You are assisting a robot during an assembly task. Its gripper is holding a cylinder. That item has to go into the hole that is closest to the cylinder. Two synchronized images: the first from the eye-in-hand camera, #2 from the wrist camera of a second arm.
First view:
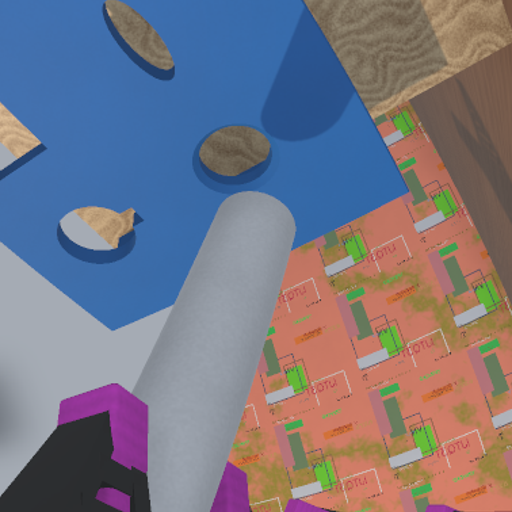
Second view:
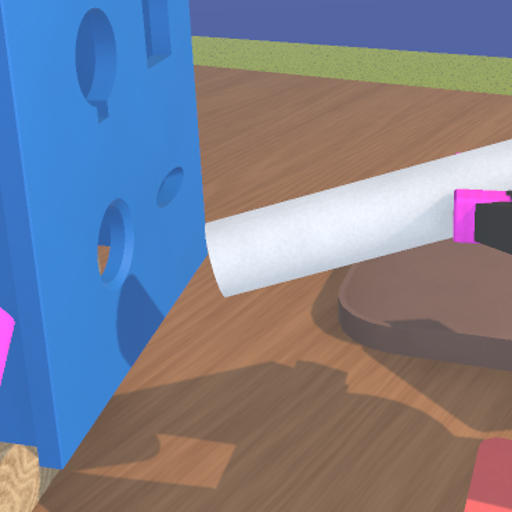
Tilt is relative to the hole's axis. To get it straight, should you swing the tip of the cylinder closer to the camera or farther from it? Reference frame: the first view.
closer
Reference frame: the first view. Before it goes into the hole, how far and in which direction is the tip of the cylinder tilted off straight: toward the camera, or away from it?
7.7° away from the camera
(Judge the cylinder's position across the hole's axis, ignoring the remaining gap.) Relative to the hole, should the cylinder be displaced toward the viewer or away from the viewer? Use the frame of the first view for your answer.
Away from the viewer
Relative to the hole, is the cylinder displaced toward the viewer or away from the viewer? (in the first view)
Toward the viewer
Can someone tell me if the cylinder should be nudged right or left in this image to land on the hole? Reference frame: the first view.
It should be nudged left.
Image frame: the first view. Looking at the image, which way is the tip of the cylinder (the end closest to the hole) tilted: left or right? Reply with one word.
right
